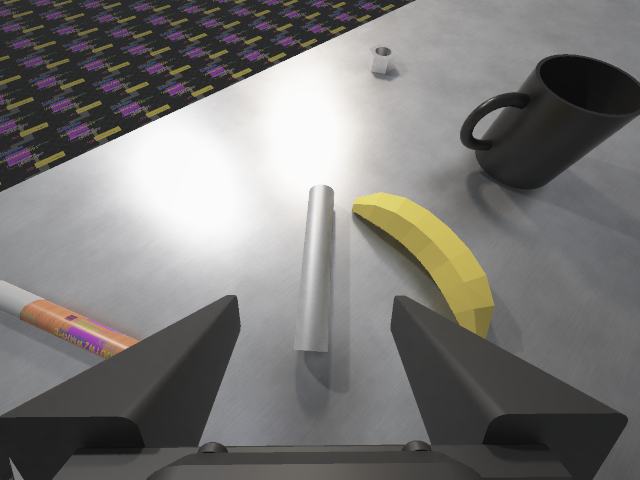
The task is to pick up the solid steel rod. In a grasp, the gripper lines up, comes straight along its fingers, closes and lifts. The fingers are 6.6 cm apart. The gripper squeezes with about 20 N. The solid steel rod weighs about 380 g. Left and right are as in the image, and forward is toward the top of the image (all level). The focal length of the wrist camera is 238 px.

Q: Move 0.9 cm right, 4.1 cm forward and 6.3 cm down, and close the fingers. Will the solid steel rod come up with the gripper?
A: Yes.

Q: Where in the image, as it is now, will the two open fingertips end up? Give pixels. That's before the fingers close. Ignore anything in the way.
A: (283, 269) and (372, 269)
